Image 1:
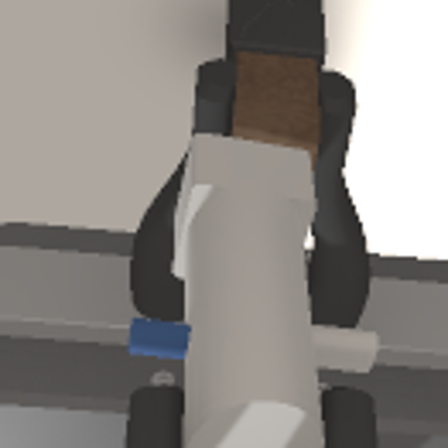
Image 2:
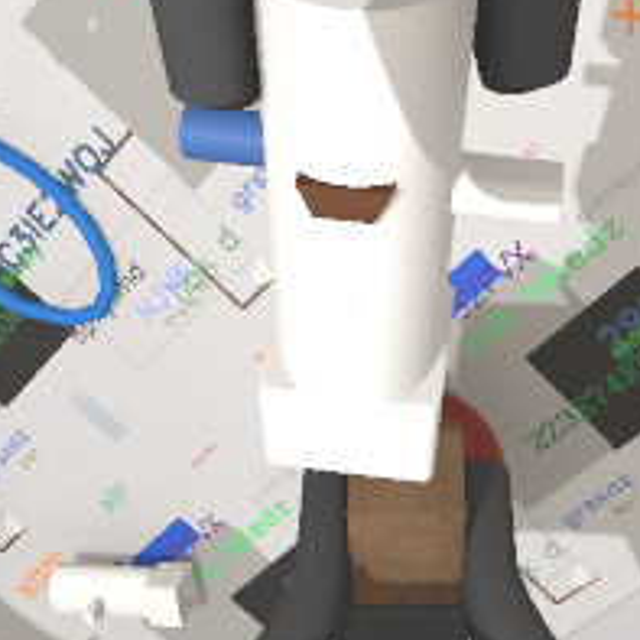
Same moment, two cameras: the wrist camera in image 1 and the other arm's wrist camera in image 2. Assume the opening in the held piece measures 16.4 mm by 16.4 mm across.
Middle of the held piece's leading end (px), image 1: [240, 187]
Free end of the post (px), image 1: [272, 165]
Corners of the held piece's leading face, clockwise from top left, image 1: [193, 130], [311, 150], [283, 239], [173, 223]
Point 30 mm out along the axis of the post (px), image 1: [273, 281]
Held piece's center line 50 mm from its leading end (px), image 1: [251, 410]
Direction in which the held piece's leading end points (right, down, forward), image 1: [-0.06, -0.72, 0.69]
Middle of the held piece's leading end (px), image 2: [359, 410]
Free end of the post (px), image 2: [406, 465]
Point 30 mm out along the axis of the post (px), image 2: [406, 303]
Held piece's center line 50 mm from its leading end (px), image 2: [366, 38]
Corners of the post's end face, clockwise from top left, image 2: [350, 420], [461, 420], [465, 514], [346, 514]
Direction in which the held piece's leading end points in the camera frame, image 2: [-0.05, 0.66, 0.75]
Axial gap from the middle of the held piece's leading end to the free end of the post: 9.3 mm
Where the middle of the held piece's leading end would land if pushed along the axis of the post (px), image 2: [362, 454]
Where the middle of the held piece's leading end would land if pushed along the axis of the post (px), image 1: [241, 154]
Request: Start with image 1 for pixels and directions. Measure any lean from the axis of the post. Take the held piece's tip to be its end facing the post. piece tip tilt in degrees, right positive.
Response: -3
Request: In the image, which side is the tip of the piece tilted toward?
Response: Left
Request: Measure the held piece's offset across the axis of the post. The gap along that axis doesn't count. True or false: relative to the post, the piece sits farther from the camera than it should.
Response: False
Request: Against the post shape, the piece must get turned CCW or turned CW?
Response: CCW
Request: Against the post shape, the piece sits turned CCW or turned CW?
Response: CW
